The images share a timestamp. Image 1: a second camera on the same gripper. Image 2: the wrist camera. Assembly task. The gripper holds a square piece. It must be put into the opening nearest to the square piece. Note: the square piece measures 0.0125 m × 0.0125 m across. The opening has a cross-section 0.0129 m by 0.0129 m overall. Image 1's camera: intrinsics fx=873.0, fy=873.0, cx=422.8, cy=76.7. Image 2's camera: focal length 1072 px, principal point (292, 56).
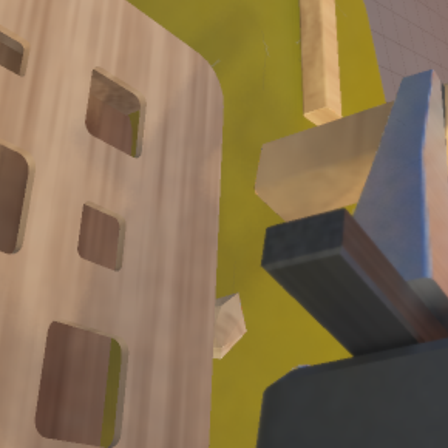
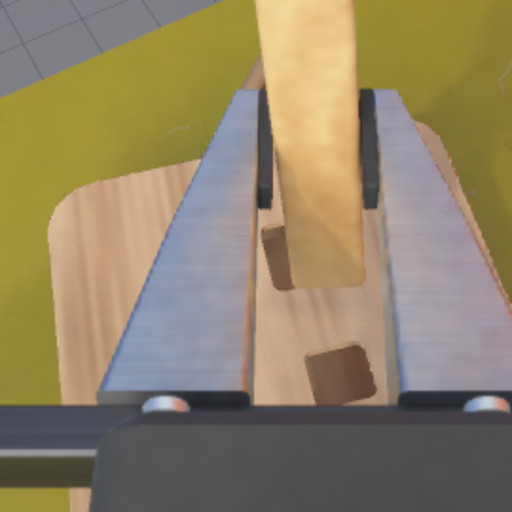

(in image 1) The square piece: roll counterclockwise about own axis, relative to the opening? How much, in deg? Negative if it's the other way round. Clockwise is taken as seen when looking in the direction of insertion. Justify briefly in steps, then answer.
Across its tip, its midline runs from (270, 209) to (279, 158)
Matched to the opening, that would run from (274, 212) to (275, 155)
So it's rolled about 13° clockwise
Final answer: -13
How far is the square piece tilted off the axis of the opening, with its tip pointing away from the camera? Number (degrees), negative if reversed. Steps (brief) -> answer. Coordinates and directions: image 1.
Tip at (275, 183)
20 mm back along its center line: (363, 155)
If it were straight, that would be at (363, 155)
The difference has a component of 0.0 px away from the camera
At about 2.24 px/mm, that's 0.0 / 2.24 = 0.0 mm
Its back end leans asin(0.0 / 20) = 0° that way
Final answer: 0
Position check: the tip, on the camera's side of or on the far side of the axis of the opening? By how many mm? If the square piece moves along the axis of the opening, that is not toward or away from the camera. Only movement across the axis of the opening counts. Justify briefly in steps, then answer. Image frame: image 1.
Image 1: tip at (275, 183), opening at (102, 236)
Image 2: tip at (327, 257), opening at (340, 373)
Let g be the gap along the axis, d the offset away from image 1's camera, and s the offset downward in image 1
s ≈ 0.3 mm
In image 1 it looks 32.9 mm out along the axis: 0.75 g + 0.66 d = 32.9
In image 2 it looks -0.5 mm across the axis (right is positive): 0.76 d + 0.65 s = -0.5
Solving: g = 44.7 mm, d = -0.9 mm
Final answer: 0.9 mm to the camera's side
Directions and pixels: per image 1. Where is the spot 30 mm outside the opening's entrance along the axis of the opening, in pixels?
(216, 200)
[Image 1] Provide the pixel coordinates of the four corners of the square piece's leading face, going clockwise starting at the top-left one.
(261, 140), (296, 175), (288, 226), (252, 192)
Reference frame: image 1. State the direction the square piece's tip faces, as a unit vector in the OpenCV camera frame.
[-0.89, 0.30, 0.34]
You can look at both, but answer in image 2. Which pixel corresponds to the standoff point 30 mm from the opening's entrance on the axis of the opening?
(334, 297)
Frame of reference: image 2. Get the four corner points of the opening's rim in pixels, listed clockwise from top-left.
(302, 353), (362, 338), (379, 395), (317, 410)
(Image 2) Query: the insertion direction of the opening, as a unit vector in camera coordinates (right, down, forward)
[0.07, 0.68, 0.73]
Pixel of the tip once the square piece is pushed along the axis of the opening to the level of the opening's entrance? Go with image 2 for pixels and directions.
(337, 377)
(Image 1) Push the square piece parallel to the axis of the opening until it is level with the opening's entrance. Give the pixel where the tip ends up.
(100, 238)
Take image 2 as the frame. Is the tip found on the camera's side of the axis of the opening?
Yes
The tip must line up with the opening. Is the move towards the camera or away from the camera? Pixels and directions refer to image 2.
Away
